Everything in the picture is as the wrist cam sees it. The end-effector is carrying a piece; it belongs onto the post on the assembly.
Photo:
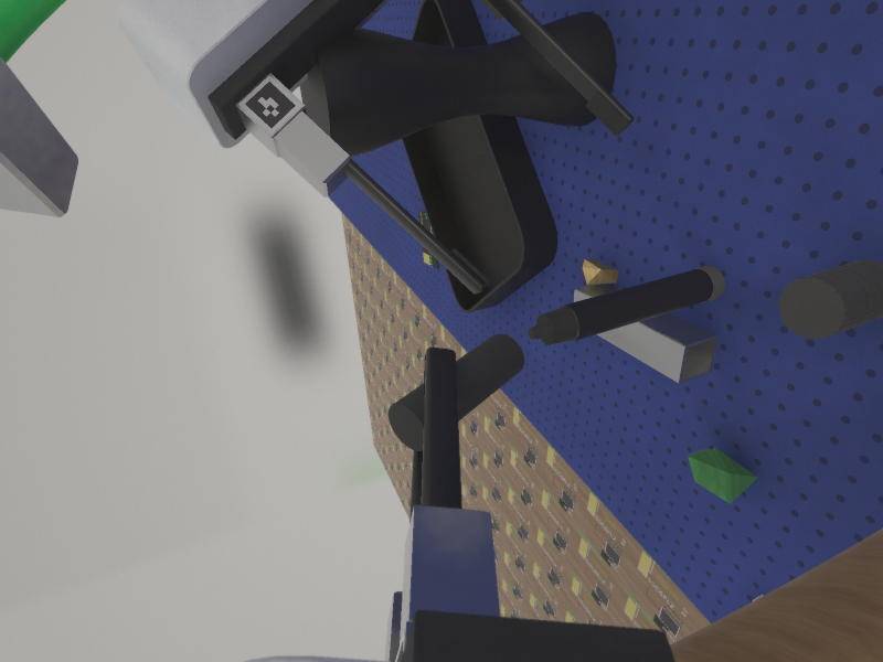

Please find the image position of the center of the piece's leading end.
(505, 353)

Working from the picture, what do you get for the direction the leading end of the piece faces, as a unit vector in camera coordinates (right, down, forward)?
[0.66, -0.41, 0.63]

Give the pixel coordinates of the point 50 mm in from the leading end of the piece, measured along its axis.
(411, 424)

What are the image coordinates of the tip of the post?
(531, 333)

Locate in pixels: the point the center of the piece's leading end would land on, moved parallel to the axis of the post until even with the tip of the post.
(534, 345)

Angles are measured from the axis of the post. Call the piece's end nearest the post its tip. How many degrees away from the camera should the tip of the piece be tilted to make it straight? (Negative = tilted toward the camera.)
-20°

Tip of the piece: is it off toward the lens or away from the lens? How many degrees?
Away from the lens, 20°

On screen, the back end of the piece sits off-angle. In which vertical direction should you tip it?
Up

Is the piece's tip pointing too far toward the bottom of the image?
No

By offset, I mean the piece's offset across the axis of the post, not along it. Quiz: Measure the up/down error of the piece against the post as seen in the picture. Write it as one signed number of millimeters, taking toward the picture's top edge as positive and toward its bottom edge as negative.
-4.5 mm

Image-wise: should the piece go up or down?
Up

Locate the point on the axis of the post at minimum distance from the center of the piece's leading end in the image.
(502, 342)
